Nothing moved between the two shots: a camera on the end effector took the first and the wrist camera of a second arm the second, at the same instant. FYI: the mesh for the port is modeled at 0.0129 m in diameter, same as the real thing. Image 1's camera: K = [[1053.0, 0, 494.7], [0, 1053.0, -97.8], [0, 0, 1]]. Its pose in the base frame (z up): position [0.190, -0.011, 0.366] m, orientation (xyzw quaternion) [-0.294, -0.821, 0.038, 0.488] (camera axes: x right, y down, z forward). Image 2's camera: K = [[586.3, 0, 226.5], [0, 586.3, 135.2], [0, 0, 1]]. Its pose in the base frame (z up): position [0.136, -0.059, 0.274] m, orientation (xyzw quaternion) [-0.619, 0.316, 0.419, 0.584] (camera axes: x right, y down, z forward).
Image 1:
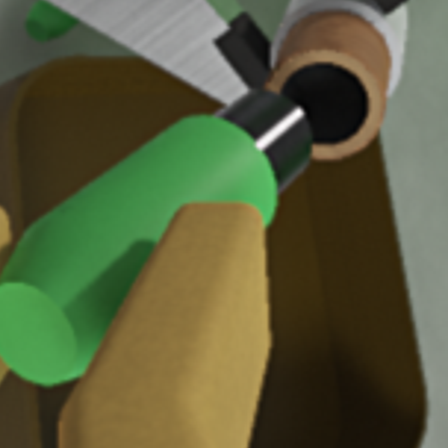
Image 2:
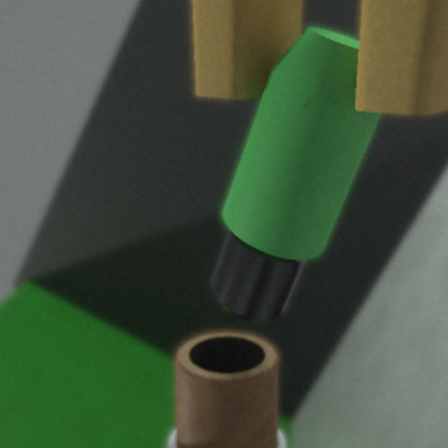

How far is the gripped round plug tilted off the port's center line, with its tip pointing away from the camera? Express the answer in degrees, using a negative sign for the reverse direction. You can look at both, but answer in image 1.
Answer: -8
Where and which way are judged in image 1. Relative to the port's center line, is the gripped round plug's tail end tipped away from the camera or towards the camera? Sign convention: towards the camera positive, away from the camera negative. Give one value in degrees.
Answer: -8
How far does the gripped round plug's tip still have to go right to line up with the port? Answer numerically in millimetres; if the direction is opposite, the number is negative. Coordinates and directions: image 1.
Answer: +5.0
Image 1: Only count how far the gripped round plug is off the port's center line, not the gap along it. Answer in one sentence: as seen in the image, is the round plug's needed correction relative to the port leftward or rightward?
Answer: Its needed correction is rightward.
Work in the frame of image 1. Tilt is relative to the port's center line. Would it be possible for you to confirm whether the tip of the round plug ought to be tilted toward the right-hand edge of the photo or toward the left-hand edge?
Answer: It ought to be tilted toward the left-hand edge.
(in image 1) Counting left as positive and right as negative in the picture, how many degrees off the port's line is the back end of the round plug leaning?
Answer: 20°
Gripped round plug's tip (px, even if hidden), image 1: (277, 128)
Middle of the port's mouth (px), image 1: (324, 104)
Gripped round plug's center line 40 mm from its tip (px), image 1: (59, 309)
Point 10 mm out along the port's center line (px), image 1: (314, 136)
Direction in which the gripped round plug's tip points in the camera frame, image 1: [0.33, -0.24, 0.91]
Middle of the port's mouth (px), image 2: (227, 354)
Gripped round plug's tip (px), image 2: (244, 302)
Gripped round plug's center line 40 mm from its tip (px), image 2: (335, 66)
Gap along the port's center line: 10.7 mm
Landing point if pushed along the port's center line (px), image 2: (244, 366)
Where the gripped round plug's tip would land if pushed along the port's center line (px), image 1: (289, 94)
